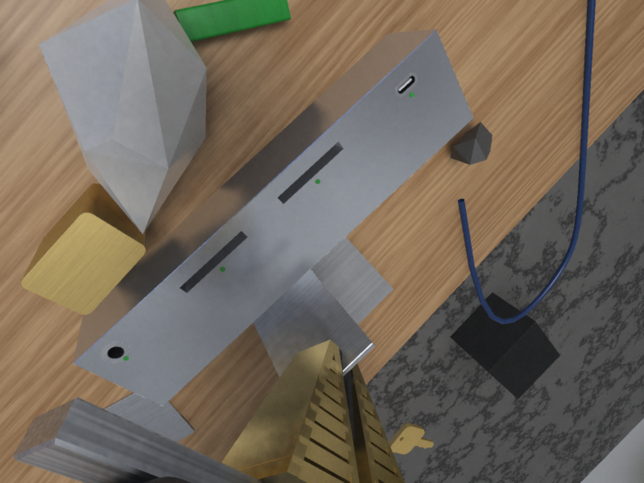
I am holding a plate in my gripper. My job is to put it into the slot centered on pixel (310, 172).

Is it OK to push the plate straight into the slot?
No. Shift the plate 18.0 mm right and 43.9 mm up in the image. Then push it straight in.

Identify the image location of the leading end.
(283, 296)

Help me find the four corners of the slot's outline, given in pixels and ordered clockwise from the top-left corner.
(277, 197), (338, 141), (343, 148), (283, 204)

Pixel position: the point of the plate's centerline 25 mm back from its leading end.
(308, 335)

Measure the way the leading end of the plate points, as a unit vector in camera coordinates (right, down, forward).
[-0.42, -0.42, 0.80]

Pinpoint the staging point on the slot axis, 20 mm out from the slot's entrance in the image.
(332, 187)

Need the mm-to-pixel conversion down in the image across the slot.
2.5

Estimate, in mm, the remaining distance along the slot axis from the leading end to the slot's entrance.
14.3 mm

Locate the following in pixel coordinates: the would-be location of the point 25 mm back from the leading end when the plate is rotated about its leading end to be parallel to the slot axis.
(306, 335)

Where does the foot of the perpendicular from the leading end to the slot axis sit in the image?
(325, 183)

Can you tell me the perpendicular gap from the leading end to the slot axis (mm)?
47.5 mm
